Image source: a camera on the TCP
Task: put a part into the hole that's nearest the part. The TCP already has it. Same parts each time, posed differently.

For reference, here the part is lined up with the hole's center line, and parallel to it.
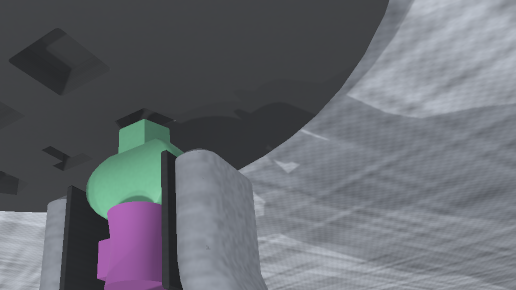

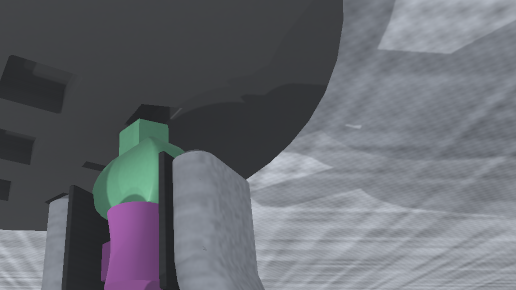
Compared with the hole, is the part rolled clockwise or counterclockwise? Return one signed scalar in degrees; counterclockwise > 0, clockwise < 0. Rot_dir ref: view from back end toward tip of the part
-12
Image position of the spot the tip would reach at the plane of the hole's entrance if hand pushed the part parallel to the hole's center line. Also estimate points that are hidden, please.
(140, 129)
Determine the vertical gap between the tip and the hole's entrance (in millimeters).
0.1 mm

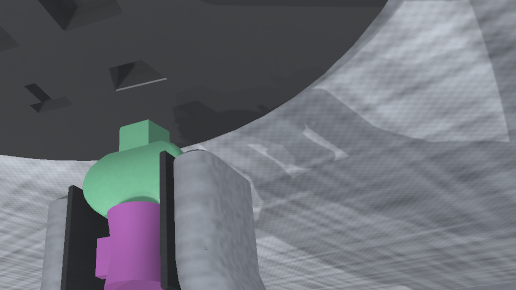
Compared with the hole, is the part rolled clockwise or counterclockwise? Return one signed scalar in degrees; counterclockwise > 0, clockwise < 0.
2
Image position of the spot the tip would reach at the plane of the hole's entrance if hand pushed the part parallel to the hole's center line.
(144, 82)
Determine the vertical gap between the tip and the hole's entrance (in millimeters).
11.3 mm

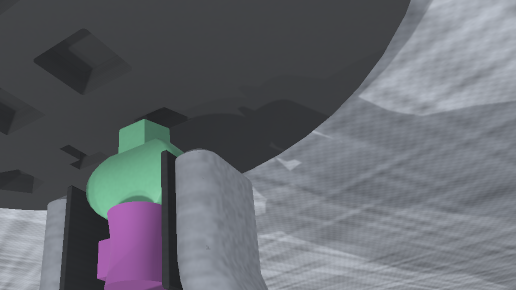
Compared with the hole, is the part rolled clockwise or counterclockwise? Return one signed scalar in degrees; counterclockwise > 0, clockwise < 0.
0
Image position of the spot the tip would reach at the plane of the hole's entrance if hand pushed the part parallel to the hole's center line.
(140, 118)
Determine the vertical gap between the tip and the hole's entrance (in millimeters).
2.7 mm

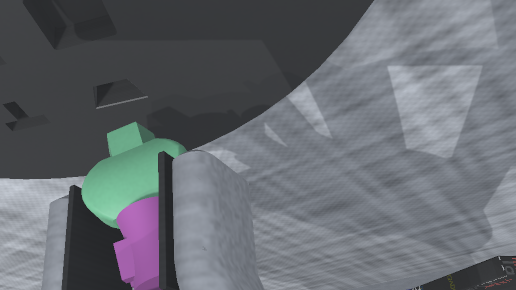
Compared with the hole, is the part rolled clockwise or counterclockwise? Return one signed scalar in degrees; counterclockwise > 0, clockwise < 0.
1
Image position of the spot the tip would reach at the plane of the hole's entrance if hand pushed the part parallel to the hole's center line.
(124, 91)
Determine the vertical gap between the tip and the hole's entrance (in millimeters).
10.4 mm
